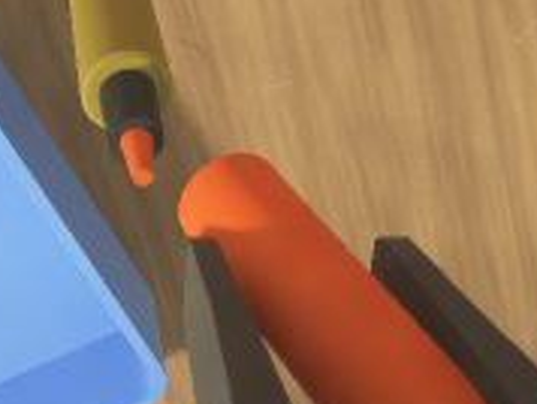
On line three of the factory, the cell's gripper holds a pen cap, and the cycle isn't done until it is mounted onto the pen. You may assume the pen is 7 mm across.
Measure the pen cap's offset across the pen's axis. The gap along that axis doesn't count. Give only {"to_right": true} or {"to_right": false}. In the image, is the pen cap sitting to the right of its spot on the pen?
{"to_right": true}
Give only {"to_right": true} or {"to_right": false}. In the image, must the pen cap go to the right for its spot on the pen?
{"to_right": false}
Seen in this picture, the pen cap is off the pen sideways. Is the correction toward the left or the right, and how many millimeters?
Toward the left, 8.1 mm
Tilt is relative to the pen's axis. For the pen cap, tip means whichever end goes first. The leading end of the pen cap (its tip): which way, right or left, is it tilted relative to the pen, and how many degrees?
Left, 16°
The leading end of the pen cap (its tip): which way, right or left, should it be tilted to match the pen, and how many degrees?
Right, 16°
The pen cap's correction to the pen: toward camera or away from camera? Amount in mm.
Toward camera, 2.3 mm.
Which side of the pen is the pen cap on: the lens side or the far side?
the far side
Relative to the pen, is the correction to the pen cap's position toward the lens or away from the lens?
Toward the lens
